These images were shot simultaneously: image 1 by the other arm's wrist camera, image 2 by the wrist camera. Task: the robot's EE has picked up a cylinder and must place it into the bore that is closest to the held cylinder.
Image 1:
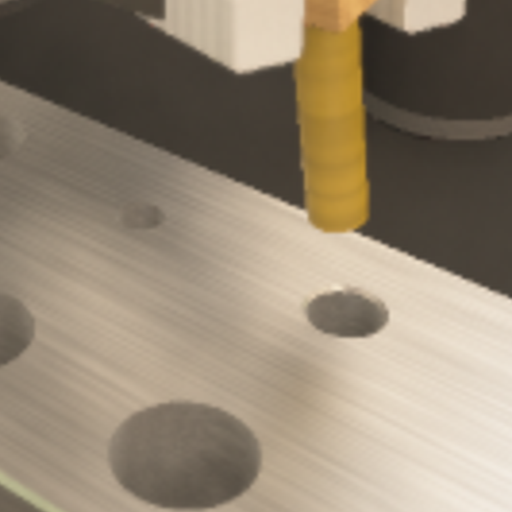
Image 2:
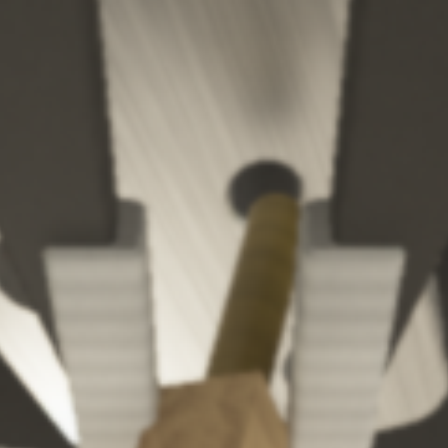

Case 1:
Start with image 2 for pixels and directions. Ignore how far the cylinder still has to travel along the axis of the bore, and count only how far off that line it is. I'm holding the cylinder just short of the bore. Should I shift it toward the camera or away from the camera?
I should shift it away from the camera.

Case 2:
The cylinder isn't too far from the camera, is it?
No, it isn't.

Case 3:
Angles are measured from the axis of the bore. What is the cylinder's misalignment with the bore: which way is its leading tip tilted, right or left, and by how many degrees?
Right, 12 degrees

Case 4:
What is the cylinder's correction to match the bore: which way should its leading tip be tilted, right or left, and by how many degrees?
Left, 12 degrees

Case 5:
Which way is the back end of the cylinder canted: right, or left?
It's canted left.

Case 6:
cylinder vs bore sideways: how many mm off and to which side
1.5 mm, right

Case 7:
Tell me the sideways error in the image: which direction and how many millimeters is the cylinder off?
Right, 1.5 mm
